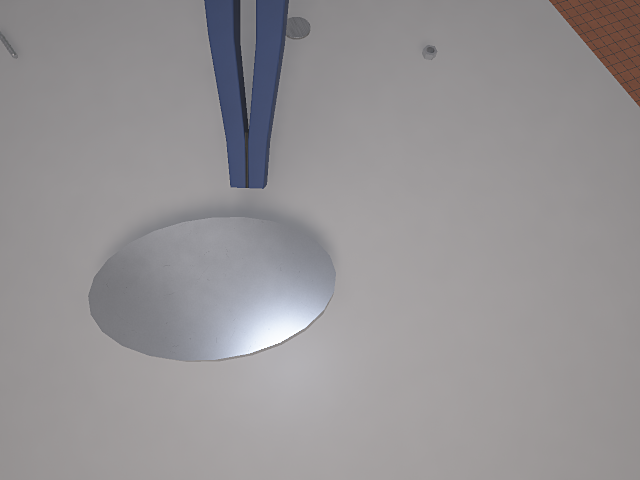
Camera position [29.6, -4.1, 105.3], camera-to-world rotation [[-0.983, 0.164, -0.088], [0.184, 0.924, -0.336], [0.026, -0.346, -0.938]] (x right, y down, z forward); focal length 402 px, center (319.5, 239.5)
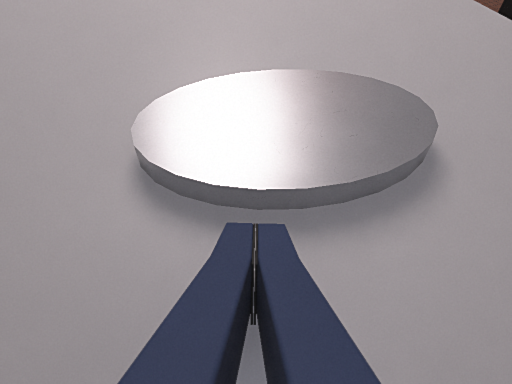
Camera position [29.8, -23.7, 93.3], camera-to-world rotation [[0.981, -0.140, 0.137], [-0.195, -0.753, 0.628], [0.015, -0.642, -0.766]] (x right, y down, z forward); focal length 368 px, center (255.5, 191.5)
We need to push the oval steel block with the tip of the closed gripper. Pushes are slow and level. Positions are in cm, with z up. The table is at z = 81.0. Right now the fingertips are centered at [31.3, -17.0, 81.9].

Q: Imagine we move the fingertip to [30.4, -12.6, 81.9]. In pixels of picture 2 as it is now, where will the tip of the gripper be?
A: [216, 164]

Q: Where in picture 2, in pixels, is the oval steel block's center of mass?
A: [286, 130]

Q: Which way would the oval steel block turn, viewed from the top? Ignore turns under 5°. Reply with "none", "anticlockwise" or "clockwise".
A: clockwise

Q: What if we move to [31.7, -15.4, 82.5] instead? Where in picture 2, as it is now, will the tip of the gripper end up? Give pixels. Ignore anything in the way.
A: [257, 200]

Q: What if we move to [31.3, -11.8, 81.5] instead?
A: [232, 155]

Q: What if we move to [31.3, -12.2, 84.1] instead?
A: [232, 116]

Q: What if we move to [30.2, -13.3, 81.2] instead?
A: [215, 188]
